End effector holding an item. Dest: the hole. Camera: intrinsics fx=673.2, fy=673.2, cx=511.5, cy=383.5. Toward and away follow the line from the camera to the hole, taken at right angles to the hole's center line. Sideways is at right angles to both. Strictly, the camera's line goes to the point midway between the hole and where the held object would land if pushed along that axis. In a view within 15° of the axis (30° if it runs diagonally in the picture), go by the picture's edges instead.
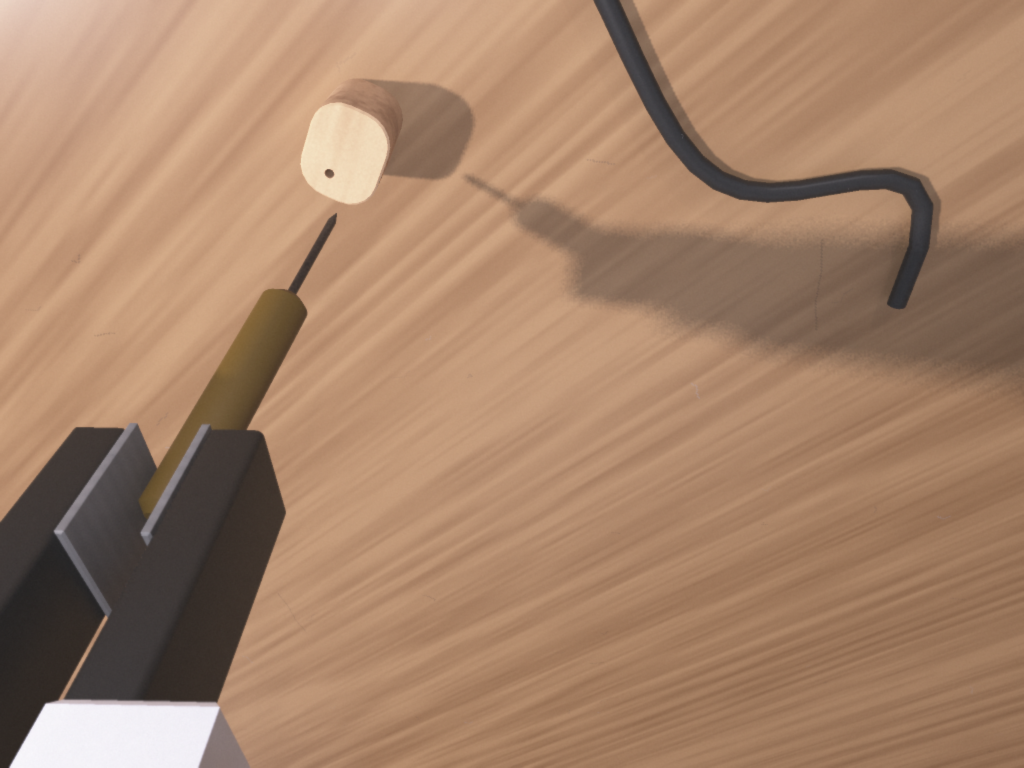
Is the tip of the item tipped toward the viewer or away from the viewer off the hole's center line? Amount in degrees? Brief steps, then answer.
Tip at (336, 213)
50 mm back along its center line: (248, 369)
If it were straight, that would be at (279, 321)
The difference has a component of 65.8 px away from the viewer
At about 3.9 px/mm, that's 65.8 / 3.9 = 16.9 mm
Its back end leans asin(16.9 / 50) = 20° that way, so its tip points toward the viewer
Answer: 20° toward
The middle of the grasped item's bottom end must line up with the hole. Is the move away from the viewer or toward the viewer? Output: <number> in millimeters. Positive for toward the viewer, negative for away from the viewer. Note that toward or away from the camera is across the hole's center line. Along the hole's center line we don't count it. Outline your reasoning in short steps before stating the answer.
Tip at (336, 213), hole at (329, 173)
Gap along the axis ≈ 10.4 mm
Pushed straight in, it lands at (345, 196)
Its miss has a component of 11.2 px away from the viewer
Scale that way ≈ 3.5 px/mm
Offset = 11.2 / 3.5 = 3.2 mm
Answer: +3.2
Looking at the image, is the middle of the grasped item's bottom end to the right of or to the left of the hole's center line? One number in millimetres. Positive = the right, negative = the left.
+6.1
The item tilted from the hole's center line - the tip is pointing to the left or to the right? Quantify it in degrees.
0°
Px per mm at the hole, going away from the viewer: 3.6
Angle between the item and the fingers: 20°
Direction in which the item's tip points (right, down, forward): [0.21, -0.79, 0.57]
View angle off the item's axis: 47°
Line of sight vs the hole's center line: 25°
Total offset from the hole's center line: 6.9 mm
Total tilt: 20°
